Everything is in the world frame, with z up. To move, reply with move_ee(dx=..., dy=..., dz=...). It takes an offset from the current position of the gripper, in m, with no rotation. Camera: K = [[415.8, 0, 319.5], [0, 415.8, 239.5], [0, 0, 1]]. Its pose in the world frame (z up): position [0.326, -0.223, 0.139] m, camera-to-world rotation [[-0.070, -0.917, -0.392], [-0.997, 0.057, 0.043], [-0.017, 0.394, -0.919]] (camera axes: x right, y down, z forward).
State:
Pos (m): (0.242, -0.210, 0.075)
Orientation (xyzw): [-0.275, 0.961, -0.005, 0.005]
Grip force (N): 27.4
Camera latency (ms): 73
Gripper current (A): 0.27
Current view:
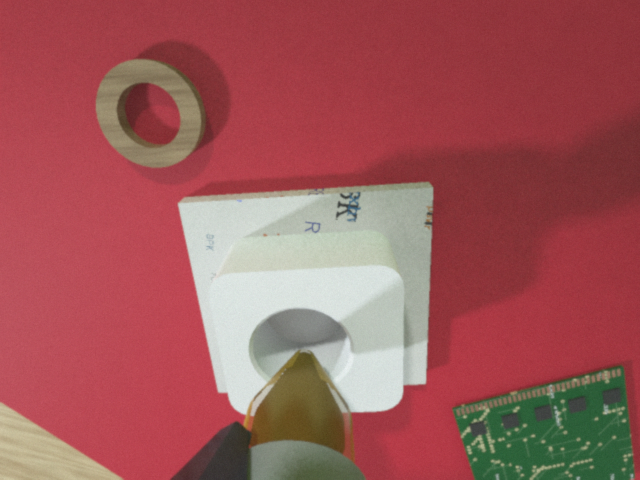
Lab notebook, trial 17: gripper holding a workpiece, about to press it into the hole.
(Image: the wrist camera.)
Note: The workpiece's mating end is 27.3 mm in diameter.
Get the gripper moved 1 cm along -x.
move_ee(dx=-0.010, dy=0.000, dz=0.000)
